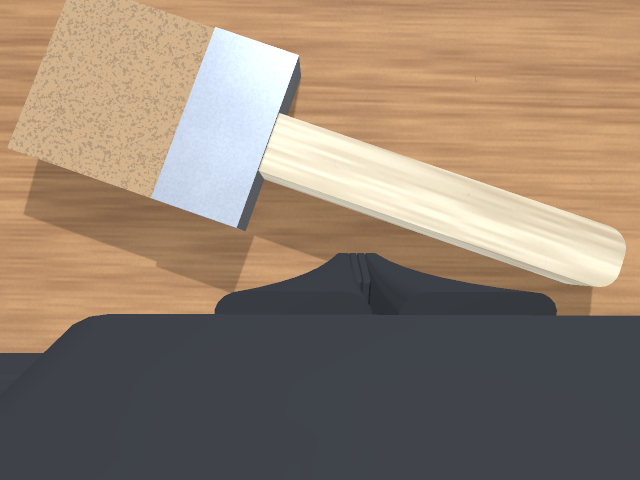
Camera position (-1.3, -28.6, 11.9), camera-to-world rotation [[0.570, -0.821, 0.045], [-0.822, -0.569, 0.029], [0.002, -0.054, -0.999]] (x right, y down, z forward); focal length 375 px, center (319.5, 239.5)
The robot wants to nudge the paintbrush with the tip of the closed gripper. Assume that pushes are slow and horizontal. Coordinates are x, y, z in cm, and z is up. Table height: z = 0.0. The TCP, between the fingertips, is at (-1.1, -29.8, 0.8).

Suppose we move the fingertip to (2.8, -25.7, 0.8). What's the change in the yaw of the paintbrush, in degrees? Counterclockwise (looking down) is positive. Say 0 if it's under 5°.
28

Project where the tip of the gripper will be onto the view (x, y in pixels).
(318, 94)

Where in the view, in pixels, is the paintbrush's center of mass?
(264, 145)

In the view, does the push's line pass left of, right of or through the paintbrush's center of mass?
Right of it

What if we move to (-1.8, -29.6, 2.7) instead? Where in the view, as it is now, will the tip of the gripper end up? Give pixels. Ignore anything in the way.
(338, 301)

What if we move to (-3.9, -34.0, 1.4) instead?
(426, 453)
